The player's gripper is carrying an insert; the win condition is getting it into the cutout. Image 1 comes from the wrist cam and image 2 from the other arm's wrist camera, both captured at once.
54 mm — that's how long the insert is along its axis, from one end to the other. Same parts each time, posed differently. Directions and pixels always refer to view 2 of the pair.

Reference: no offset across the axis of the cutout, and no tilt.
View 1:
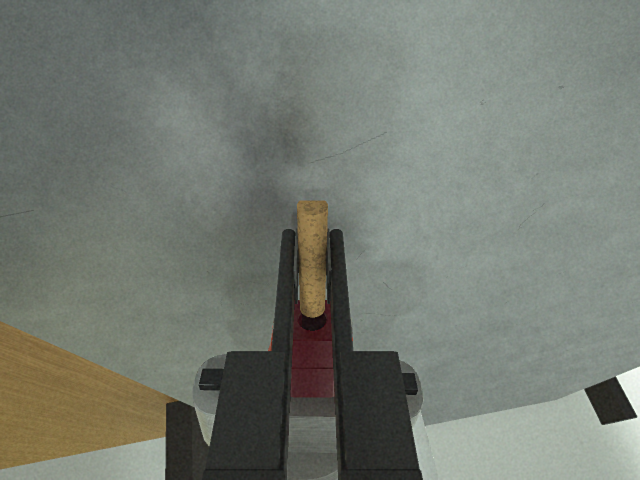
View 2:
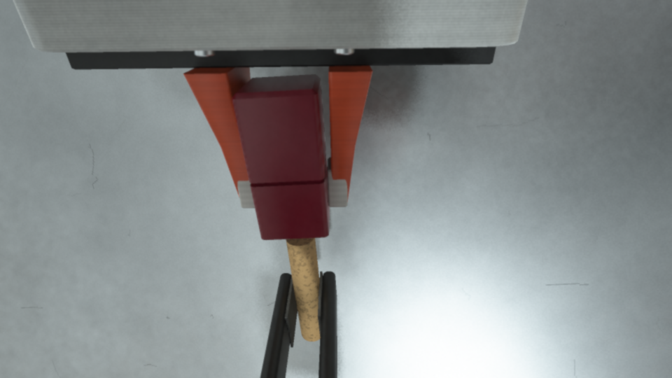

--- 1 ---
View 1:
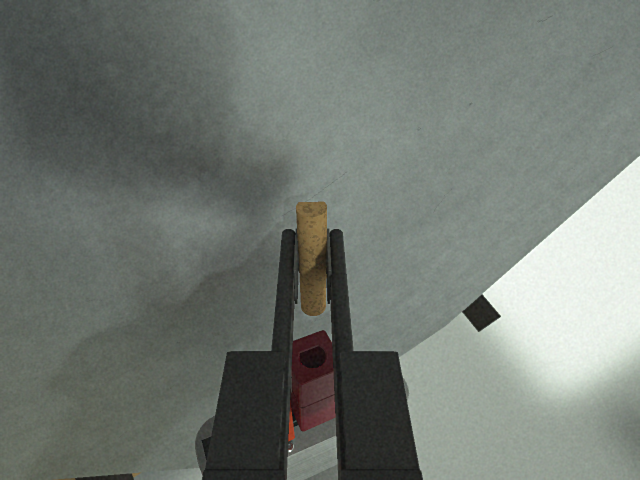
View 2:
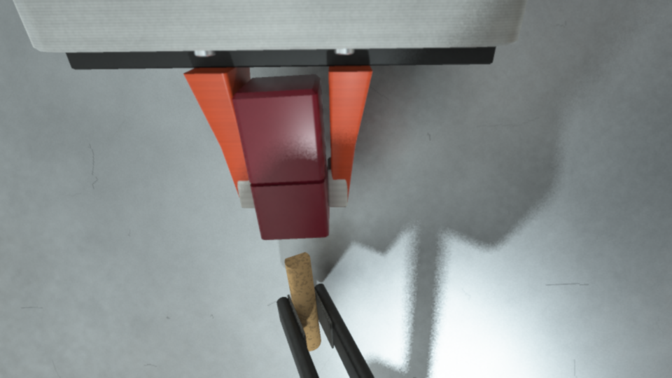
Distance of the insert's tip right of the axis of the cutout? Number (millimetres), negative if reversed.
-2

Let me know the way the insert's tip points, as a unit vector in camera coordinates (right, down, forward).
[-0.06, -0.87, -0.50]

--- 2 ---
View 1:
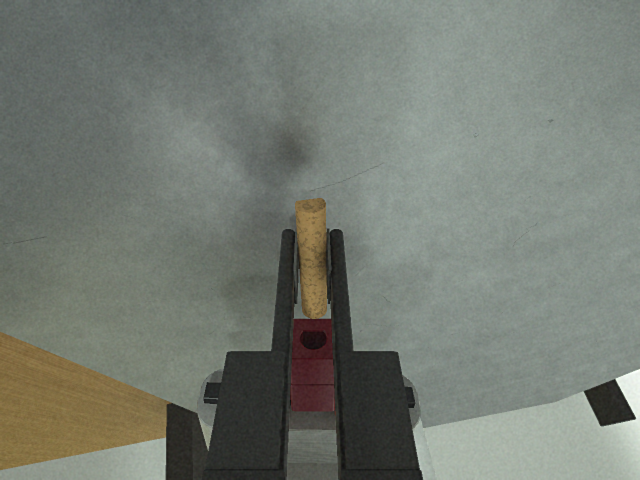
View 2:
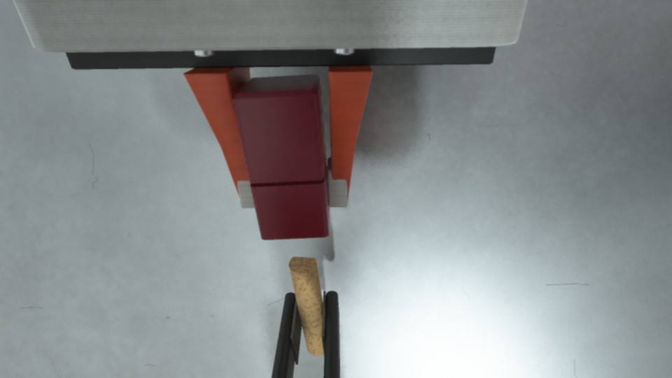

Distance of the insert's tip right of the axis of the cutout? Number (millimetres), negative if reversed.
-1

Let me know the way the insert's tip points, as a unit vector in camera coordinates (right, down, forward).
[-0.08, -0.85, -0.52]

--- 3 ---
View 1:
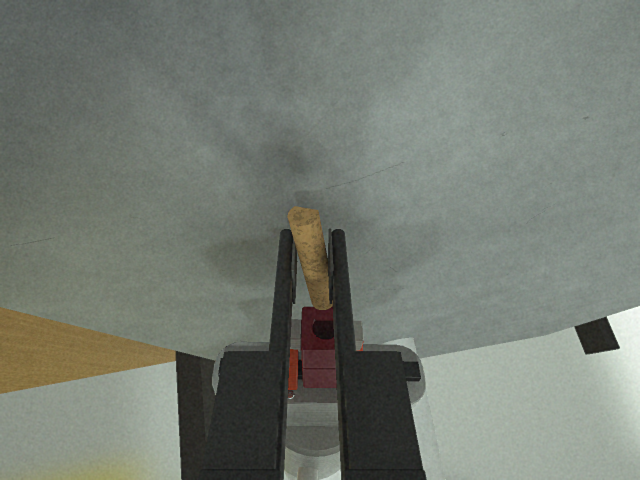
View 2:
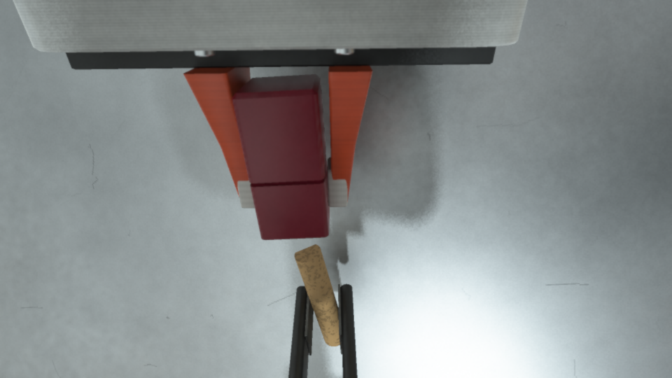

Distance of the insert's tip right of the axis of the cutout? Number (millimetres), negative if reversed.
2

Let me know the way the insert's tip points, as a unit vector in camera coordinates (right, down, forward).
[-0.20, -0.84, -0.50]
